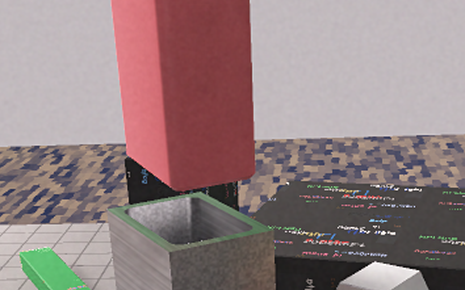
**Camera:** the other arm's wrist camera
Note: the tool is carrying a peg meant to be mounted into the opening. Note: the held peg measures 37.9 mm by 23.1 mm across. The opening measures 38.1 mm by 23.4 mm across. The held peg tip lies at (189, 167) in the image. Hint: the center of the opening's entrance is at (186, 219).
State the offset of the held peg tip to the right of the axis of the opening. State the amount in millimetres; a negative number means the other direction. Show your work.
Tip at (189, 167), opening at (186, 219)
Gap along the axis ≈ 14.1 mm
Pushed straight in, it lands at (193, 219)
Its miss has a component of 6.8 px to the right
Scale that way ≈ 3.71 px/mm
Offset = 6.8 / 3.71 = 1.8 mm
=> 1.8
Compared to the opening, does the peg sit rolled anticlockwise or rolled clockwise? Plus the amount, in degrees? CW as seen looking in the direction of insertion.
Clockwise, 3°
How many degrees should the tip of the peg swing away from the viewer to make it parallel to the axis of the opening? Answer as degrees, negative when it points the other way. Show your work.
If it were straight, the peg would be seen about 76° from end-on
It's seen about 74° from end-on
Its rear end leans 76 - 74 = 2° toward the viewer, so its tip points away from the viewer
=> -2
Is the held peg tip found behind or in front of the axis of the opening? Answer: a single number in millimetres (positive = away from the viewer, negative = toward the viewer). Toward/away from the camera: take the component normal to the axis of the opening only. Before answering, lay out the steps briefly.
Tip at (189, 167), opening at (186, 219)
Gap along the axis ≈ 14.1 mm
Pushed straight in, it lands at (193, 219)
Its miss has a component of 0.5 px toward the viewer
Scale that way ≈ 1.11 px/mm
Offset = 0.5 / 1.11 = 0.5 mm
=> -0.5
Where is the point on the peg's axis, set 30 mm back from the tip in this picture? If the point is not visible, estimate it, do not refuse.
(180, 46)
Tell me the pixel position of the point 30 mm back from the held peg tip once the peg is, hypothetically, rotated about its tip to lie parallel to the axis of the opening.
(179, 45)
